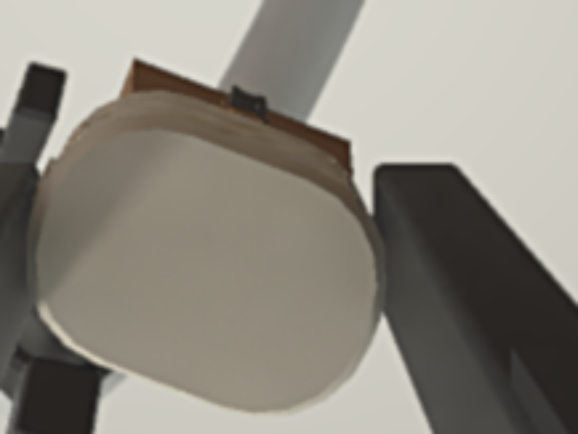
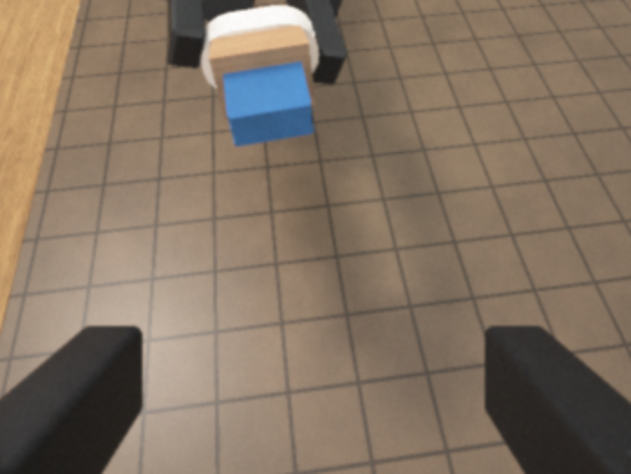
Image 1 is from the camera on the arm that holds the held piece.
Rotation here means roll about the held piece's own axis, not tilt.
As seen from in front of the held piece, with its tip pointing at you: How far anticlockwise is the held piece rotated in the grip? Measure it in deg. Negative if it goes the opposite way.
21.0
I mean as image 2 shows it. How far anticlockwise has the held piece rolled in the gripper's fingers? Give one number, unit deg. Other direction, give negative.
21.0
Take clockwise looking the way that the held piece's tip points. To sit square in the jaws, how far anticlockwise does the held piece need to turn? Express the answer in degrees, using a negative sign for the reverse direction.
21.0
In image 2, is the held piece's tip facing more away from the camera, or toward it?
toward
